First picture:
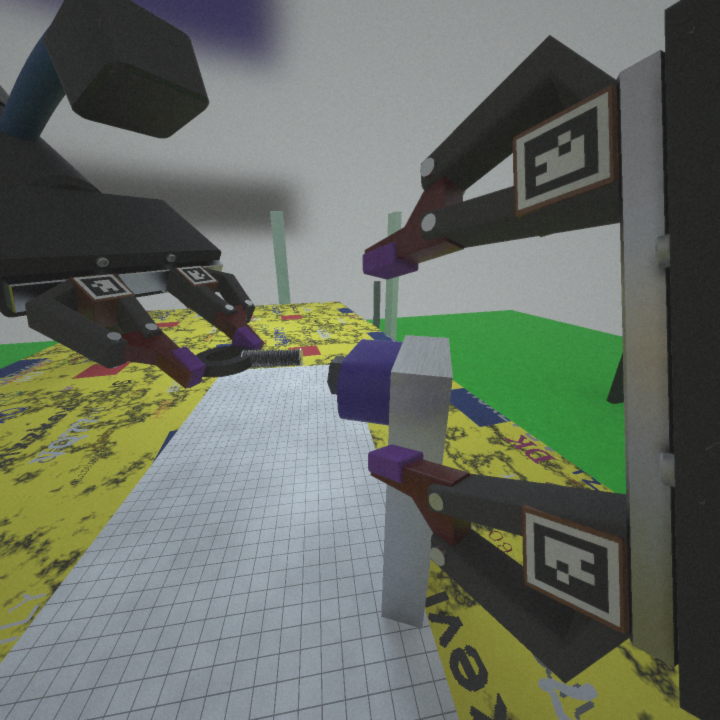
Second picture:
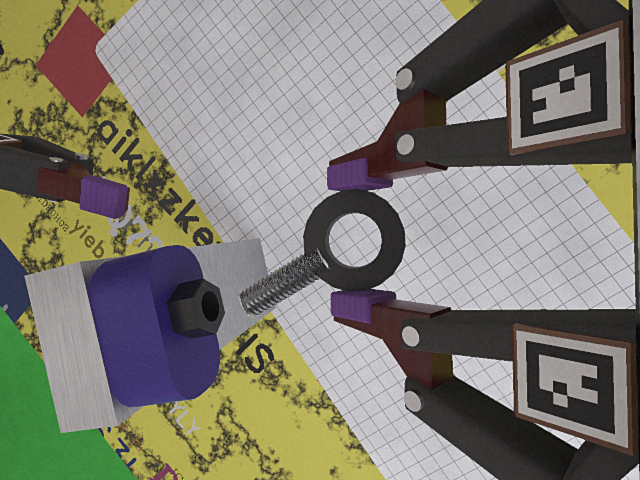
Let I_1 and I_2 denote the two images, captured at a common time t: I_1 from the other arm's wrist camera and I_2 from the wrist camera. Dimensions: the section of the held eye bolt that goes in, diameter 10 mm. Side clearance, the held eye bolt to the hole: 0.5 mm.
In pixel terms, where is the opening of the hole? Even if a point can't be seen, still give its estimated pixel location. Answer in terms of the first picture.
x=333, y=374

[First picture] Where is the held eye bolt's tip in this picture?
x=301, y=357

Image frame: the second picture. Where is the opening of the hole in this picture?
x=210, y=306

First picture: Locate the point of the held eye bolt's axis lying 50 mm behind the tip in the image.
x=206, y=361

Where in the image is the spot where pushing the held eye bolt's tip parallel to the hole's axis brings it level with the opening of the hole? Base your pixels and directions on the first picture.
x=333, y=360

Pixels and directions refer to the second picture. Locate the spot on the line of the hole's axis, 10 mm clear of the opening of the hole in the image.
x=235, y=301

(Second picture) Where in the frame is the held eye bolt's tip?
x=247, y=304

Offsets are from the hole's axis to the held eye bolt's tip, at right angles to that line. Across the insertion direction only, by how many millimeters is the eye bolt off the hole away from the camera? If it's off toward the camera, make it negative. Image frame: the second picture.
-7.7 mm

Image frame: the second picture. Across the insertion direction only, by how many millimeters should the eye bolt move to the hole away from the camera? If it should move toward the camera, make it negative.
+7.7 mm

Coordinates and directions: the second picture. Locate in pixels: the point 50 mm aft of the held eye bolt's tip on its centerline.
x=380, y=224

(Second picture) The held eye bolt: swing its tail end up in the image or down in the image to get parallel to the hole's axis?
down

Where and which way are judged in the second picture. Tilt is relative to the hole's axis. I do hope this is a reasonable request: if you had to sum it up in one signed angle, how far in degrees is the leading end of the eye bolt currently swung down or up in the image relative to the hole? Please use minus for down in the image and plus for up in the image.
-18.3°

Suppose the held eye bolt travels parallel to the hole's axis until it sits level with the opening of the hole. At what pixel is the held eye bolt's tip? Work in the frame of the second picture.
x=198, y=314

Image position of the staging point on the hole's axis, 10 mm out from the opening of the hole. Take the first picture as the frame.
x=315, y=372

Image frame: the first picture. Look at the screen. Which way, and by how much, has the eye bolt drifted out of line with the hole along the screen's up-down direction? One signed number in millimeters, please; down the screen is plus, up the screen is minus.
-7.6 mm

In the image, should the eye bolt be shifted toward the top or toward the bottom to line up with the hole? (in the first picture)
Toward the bottom
